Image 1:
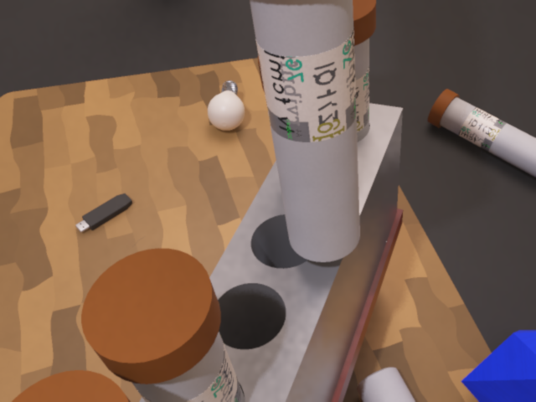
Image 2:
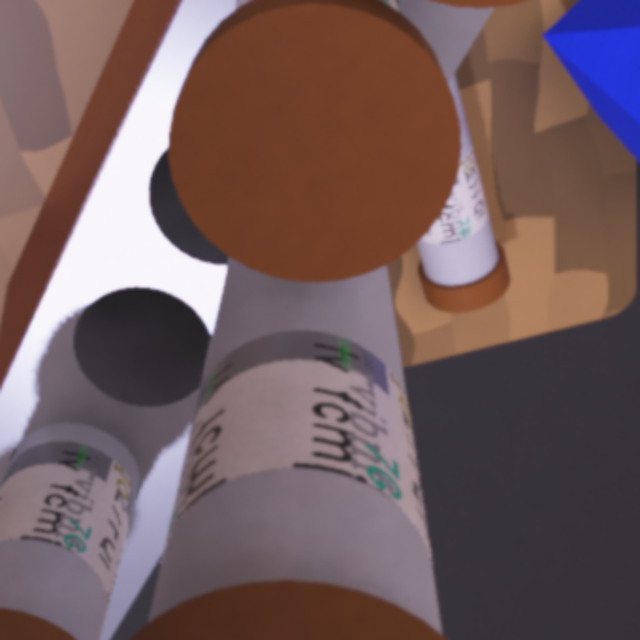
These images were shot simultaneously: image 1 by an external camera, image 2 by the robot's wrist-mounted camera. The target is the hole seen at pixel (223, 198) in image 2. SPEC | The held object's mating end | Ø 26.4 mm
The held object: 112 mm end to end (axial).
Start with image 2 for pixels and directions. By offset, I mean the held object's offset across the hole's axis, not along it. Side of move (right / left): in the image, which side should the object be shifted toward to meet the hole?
Left
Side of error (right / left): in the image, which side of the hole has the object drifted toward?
Right
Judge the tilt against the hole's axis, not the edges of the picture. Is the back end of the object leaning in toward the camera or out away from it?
toward
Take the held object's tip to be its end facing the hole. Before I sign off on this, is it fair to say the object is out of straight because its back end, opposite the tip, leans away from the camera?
No
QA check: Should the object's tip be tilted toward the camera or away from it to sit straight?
The tip should be tilted 3° toward the camera.
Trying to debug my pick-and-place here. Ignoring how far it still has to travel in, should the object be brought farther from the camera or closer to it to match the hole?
Closer
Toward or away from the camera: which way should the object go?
Toward the camera
